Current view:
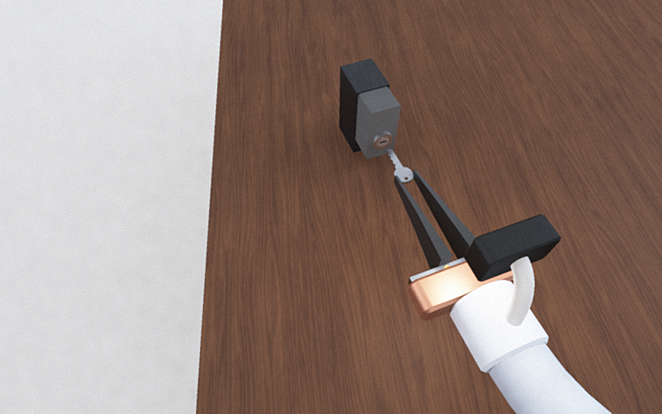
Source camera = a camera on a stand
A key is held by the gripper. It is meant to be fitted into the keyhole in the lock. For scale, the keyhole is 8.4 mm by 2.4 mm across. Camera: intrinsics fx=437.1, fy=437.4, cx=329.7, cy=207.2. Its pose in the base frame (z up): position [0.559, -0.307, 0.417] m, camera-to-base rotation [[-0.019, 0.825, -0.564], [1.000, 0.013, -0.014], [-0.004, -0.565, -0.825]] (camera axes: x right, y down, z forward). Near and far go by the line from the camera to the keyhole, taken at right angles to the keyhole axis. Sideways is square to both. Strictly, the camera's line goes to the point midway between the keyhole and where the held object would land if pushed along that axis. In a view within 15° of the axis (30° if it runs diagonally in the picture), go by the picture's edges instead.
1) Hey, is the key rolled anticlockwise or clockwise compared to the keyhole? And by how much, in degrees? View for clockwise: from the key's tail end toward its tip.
Hard to tell from this view: somewhere between 14° clockwise and 41° anticlockwise. A closer look or another angle would help.
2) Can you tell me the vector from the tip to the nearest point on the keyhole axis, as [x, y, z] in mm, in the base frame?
[0.0, 0.0, 0.0]
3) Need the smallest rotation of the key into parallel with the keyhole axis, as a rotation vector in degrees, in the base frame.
[0, 0, 0]
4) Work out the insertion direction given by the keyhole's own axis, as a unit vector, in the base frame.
[-0.93, -0.38, 0.00]
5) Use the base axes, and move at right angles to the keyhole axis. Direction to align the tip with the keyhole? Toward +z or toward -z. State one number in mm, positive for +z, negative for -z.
0.0
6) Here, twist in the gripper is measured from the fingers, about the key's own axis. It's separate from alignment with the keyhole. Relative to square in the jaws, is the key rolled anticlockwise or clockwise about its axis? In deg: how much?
Unclear from this view: somewhere between 40° clockwise and 15° anticlockwise. I'd look again from closer, or from another side.
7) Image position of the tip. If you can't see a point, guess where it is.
(387, 149)
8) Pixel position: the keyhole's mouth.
(383, 141)
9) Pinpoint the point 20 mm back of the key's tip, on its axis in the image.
(395, 162)
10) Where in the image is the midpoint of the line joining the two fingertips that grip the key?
(404, 175)
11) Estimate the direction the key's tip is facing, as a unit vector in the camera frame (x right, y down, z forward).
[-0.36, -0.77, 0.53]
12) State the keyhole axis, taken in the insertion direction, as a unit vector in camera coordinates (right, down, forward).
[-0.36, -0.77, 0.53]
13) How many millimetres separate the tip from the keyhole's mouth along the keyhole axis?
12.1 mm
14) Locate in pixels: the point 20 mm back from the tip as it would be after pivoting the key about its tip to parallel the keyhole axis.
(395, 162)
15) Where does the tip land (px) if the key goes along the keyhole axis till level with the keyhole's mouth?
(383, 141)
